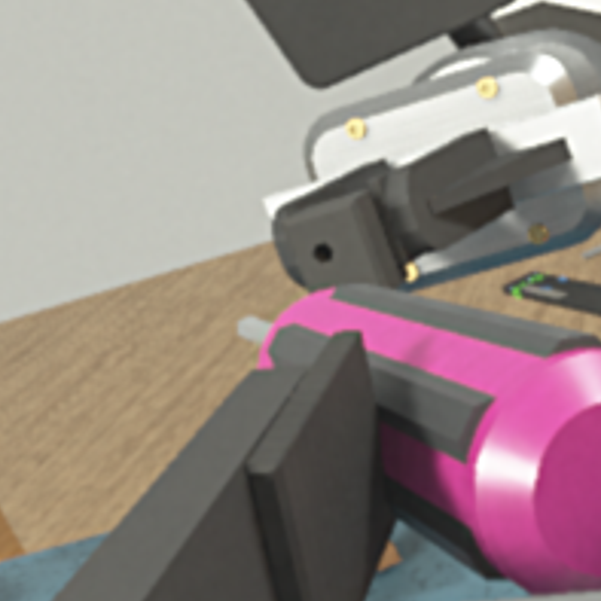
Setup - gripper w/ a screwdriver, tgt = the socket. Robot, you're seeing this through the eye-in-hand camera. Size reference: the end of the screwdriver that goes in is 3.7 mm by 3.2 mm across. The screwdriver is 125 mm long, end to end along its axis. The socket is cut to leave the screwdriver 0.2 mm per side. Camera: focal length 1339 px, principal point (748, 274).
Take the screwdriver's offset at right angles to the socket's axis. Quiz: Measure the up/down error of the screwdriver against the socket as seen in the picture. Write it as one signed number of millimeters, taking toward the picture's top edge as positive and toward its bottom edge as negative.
-1.6 mm

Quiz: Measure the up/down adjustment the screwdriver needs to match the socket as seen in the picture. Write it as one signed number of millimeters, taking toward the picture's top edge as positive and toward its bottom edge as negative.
+1.6 mm

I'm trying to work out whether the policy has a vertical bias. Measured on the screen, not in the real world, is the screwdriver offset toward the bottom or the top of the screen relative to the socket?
Bottom

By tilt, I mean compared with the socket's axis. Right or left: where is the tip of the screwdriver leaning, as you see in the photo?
left

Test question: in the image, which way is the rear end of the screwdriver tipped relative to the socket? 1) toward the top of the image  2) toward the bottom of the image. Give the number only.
1

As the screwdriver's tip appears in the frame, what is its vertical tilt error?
Tip tilted down

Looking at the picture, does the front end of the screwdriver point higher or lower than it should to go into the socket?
lower

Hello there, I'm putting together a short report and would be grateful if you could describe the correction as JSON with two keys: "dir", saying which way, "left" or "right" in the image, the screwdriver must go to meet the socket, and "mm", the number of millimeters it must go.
{"dir": "left", "mm": 3.5}
